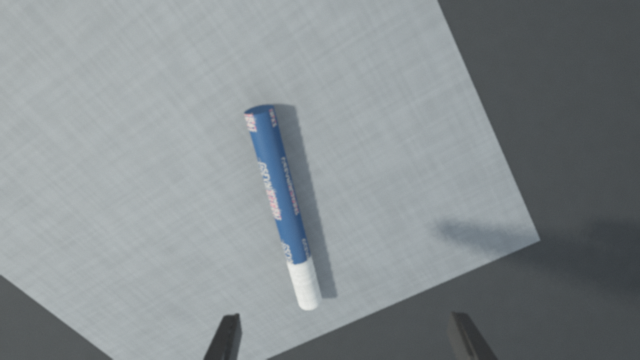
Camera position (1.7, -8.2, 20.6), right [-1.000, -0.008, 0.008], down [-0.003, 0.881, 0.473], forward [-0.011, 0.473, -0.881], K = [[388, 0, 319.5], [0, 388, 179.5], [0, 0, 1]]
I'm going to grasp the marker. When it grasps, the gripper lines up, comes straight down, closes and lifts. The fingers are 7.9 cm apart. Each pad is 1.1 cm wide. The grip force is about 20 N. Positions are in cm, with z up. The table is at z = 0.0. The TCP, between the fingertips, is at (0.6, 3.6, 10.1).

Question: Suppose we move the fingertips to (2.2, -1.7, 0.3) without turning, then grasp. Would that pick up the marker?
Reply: Yes.

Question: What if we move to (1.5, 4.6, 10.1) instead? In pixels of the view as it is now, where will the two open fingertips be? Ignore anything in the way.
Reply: (219, 341) and (420, 339)

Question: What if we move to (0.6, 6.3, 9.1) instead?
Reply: (250, 349) and (431, 347)
